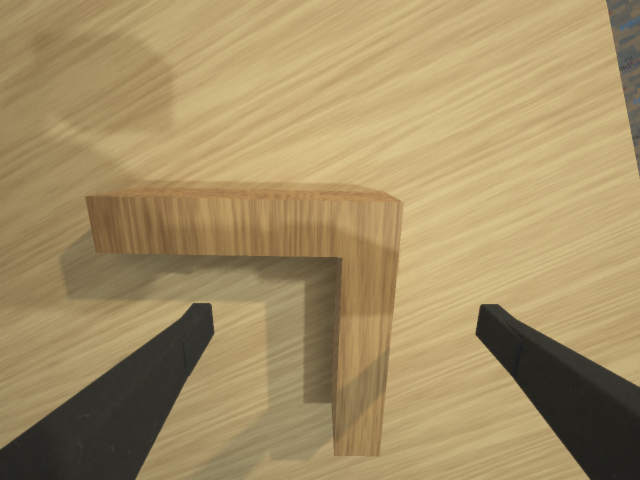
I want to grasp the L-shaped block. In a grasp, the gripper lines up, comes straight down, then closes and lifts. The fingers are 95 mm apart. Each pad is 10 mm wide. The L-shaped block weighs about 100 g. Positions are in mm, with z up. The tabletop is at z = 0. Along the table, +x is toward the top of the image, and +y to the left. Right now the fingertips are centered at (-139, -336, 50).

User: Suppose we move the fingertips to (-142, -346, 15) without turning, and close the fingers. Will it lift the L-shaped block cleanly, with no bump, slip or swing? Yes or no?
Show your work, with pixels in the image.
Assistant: Open fingertips: (260, 286) and (459, 286)
Their height above the table: 15 mm
Way in: clear.
The fingers overlap it by 18 mm from their tips.
Width at the pads: 21 mm
Once gripped, the pads press on it head-on.
Weight: about 100 g
Center of mass: (306, 281), 27 mm horizontally from the middle of where it's gripped
The pads can hold that.
Answer: Yes

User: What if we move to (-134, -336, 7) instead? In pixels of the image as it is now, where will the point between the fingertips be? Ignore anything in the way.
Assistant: (338, 264)
